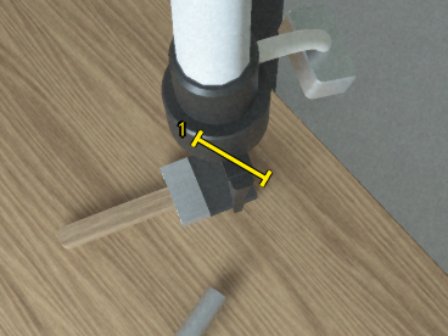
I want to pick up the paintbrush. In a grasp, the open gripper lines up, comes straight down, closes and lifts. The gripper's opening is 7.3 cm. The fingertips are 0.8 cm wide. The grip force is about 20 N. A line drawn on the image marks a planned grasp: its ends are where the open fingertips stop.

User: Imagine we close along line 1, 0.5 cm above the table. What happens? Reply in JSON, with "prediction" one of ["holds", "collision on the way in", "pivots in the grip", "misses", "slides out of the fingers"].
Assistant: {"prediction": "slides out of the fingers"}
